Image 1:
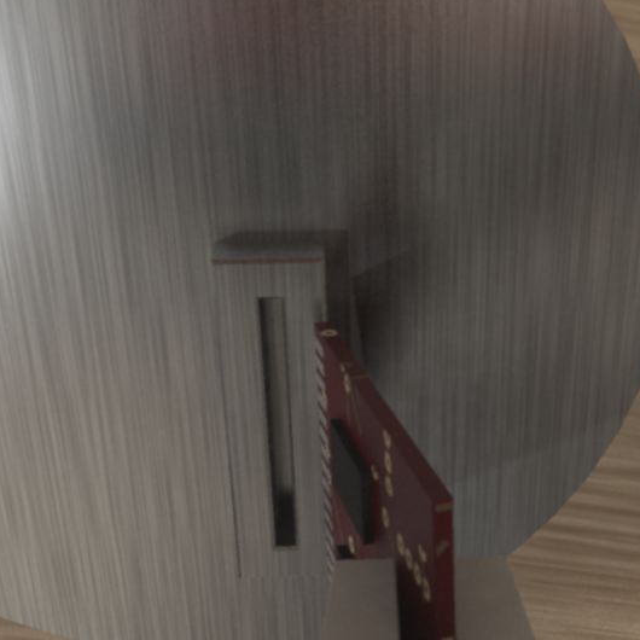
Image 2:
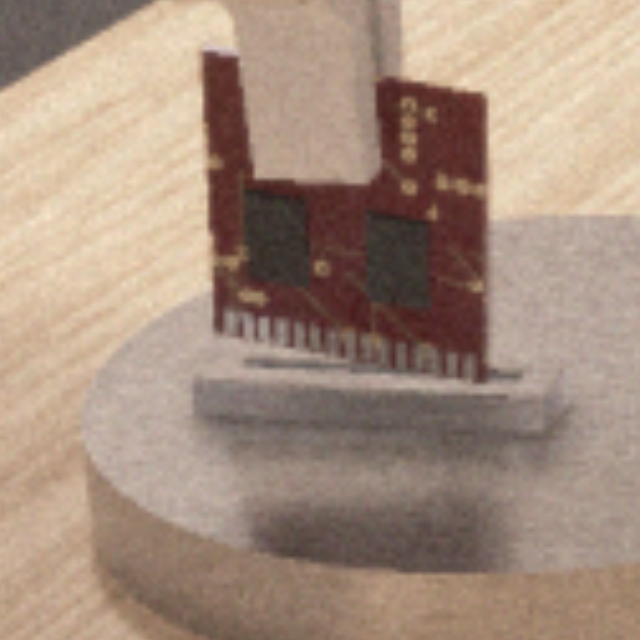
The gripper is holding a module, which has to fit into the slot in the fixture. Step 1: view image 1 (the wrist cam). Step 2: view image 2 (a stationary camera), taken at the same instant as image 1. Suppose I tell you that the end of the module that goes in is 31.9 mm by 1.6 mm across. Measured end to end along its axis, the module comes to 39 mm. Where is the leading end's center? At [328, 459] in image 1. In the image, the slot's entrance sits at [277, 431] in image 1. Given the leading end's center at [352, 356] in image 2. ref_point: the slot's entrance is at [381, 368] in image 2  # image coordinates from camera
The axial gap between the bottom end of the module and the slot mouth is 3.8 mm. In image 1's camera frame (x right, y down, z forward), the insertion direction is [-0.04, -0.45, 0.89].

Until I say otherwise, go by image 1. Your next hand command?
Swing the module's tail end 14° left and 10° farther from the camera, pivoting on its leading end. Shift the module 6 mm left and 1 mm closer to the camera. Then guide it straight in.

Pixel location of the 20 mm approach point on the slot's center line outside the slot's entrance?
[265, 552]

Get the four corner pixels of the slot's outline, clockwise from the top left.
[257, 300], [280, 300], [295, 548], [275, 548]

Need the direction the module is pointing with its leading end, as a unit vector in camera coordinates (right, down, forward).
[-0.29, -0.29, 0.91]

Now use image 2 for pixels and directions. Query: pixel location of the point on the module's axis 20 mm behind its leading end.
[348, 214]

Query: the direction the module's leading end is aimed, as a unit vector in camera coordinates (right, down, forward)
[-0.07, 0.75, 0.66]

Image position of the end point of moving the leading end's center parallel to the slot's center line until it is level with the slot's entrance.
[355, 387]

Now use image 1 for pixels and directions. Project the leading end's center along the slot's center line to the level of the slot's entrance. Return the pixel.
[329, 439]

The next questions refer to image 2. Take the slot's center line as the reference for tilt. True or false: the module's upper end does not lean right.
false

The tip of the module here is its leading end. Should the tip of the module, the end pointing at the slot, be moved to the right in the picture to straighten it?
Yes
